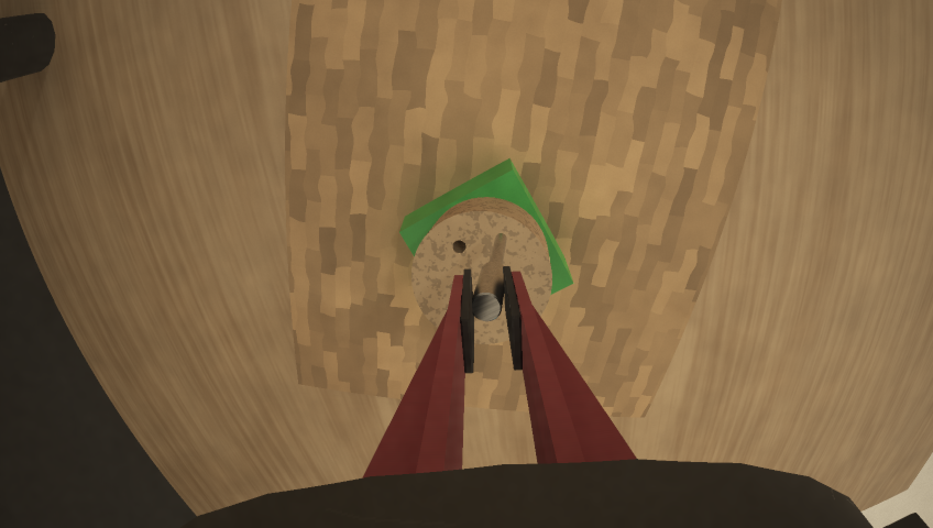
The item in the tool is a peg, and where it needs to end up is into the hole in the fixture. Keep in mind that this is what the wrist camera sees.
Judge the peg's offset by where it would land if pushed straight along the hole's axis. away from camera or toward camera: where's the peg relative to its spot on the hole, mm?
toward camera, 16 mm

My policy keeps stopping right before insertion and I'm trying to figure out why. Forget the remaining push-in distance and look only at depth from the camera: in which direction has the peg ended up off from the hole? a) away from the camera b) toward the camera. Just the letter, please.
b

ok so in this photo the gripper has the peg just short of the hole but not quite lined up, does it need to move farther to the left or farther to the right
farther to the left

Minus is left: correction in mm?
-17 mm

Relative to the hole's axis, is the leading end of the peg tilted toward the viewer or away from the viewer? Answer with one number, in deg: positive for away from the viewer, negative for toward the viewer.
-0.9

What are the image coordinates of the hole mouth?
x=459, y=246

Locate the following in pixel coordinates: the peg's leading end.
x=501, y=238

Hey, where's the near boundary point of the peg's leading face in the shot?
x=503, y=233

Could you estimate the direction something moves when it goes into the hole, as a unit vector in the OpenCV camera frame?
[0.10, -0.31, 0.95]

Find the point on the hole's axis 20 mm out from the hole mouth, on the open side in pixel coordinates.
x=453, y=259

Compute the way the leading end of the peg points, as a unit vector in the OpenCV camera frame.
[0.12, -0.32, 0.94]

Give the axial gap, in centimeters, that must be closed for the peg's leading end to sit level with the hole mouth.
2.2 cm

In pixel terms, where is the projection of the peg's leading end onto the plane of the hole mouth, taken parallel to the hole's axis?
x=503, y=227

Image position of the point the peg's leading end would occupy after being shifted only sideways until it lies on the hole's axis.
x=452, y=260

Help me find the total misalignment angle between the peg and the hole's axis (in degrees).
1.0
